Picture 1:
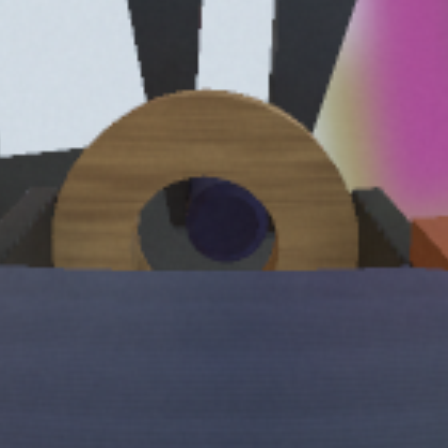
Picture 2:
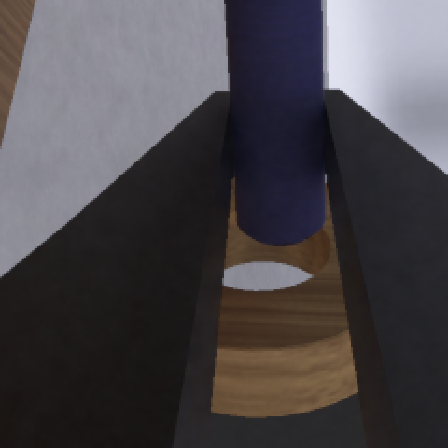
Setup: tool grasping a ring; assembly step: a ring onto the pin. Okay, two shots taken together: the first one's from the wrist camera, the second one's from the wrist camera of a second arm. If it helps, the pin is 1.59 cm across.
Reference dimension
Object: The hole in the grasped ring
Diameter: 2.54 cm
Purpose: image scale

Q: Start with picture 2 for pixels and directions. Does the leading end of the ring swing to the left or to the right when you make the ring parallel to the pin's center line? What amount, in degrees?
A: 1 degree left

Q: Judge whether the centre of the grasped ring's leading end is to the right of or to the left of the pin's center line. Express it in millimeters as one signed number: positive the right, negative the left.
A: -3.8

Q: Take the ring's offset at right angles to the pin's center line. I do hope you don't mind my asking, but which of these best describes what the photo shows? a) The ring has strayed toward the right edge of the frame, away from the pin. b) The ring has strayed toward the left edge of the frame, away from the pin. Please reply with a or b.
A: b

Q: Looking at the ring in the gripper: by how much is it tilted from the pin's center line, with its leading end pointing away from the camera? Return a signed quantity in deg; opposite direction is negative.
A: 0
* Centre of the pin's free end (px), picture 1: (226, 225)
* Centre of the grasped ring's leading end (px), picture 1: (206, 231)
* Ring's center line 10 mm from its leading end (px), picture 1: (204, 245)
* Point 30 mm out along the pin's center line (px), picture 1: (229, 273)
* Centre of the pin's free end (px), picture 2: (281, 226)
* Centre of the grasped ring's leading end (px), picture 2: (260, 245)
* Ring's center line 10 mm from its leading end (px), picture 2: (261, 292)
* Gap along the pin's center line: 4.1 mm
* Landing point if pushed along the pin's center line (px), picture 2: (259, 225)
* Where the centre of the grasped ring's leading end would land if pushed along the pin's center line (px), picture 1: (206, 226)
